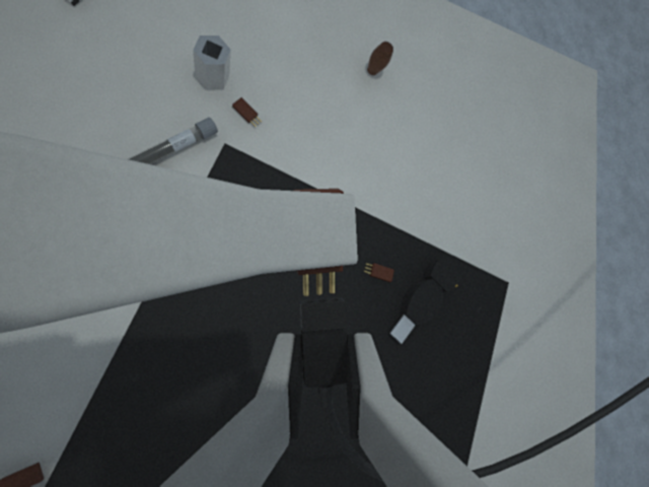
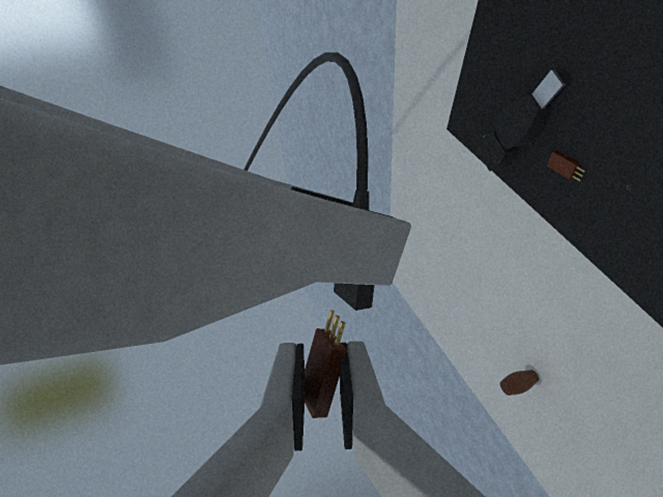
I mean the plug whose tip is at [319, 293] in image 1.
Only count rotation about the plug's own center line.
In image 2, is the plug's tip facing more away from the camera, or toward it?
toward
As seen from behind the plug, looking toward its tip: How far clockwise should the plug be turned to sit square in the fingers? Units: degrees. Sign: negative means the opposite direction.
-22.3
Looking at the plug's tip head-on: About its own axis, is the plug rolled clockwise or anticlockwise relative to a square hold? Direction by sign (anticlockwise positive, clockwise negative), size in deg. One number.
22.3
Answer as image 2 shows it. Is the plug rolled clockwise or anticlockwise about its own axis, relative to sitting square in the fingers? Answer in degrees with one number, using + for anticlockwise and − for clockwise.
22.3
